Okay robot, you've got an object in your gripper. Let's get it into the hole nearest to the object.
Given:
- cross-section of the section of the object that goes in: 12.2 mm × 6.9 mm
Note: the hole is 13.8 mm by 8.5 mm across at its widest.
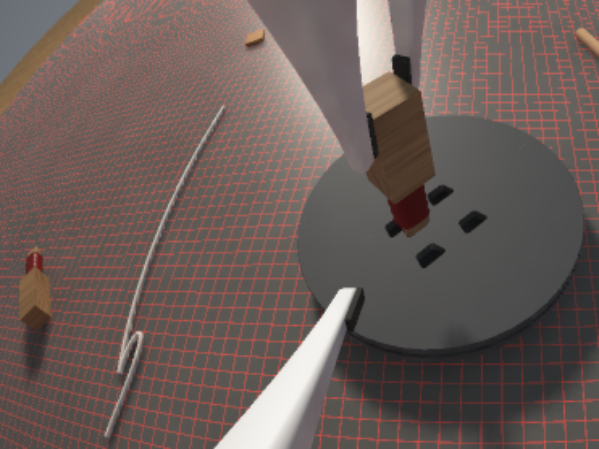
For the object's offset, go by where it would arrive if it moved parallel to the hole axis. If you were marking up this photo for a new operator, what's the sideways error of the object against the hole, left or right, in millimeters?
Left, 3.0 mm
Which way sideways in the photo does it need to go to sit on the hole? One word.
right
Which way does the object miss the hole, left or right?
left
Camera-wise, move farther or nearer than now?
Nearer
